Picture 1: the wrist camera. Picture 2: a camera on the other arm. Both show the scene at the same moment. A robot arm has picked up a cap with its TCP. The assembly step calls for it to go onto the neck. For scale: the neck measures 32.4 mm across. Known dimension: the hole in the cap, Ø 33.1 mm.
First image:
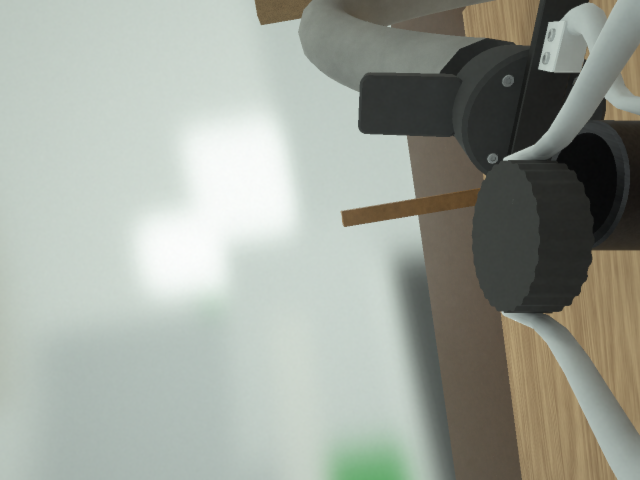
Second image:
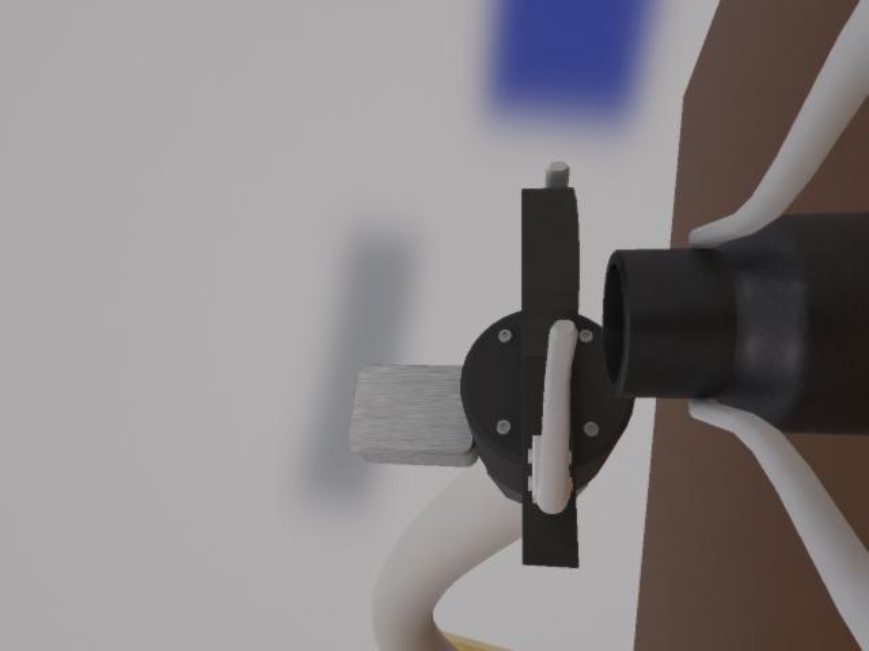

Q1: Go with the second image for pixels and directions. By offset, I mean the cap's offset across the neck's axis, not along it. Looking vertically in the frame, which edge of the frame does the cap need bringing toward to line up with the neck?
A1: The bottom edge
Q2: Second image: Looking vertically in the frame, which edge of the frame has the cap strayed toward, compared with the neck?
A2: The top edge
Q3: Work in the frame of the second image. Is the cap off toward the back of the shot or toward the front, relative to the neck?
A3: Toward the back
